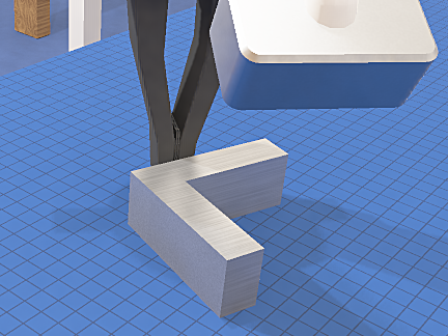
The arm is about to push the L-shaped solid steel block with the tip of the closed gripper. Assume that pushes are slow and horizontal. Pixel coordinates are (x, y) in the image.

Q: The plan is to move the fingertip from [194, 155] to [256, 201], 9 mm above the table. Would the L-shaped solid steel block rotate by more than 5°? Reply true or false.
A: true
